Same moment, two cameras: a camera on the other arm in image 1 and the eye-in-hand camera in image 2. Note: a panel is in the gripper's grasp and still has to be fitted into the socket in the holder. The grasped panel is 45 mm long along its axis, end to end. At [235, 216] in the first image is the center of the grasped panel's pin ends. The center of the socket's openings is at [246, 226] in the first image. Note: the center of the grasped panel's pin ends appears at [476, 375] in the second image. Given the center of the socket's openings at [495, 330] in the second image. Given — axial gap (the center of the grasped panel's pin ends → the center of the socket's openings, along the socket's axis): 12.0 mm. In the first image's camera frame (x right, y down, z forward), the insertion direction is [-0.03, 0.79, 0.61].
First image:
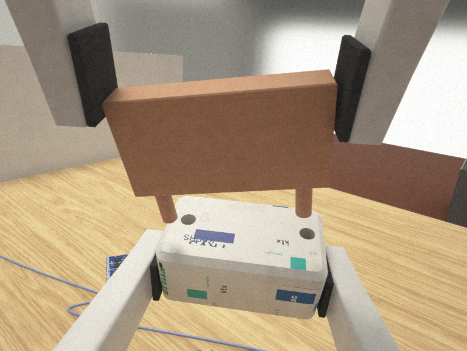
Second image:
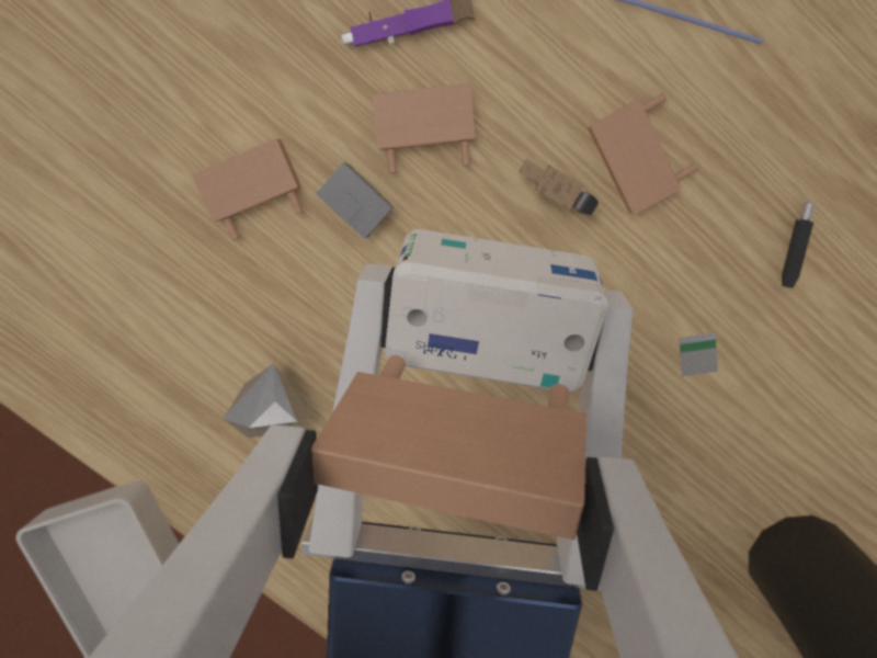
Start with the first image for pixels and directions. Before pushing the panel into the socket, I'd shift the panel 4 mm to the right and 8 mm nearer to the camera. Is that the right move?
Not yet. That move goes the wrong way. Swing the panel's rear end 8.0 deg to the right, pivoting on its leading end. Roll it 4.4 deg clockwise, as seen from its rear end. Move the panel 4 mm to the right and 8 mm further from the camera. Then slide it straight in.
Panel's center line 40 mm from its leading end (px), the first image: [219, 105]
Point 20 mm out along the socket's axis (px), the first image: [249, 184]
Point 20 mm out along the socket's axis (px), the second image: [495, 371]
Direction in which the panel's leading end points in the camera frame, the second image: [0.22, -0.50, 0.84]
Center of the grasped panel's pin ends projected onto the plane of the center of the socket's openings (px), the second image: [478, 351]
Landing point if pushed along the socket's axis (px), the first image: [234, 241]
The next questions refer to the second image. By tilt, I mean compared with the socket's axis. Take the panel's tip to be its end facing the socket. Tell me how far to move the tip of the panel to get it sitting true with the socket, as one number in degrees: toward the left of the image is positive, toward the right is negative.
8.0°
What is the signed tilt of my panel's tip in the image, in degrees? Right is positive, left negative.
8.0°
